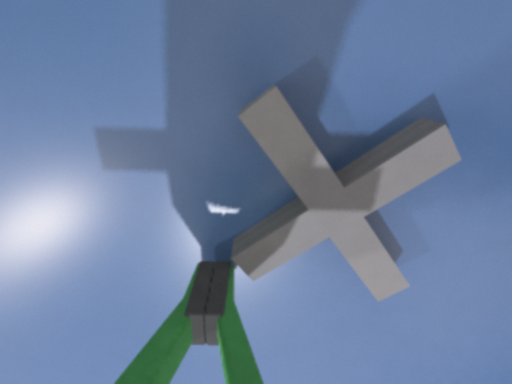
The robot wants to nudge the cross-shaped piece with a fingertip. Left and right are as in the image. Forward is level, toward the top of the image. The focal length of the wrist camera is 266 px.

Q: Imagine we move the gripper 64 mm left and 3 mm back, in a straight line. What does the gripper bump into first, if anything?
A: Nothing

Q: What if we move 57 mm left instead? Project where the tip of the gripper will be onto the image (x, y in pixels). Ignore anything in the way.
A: [122, 274]
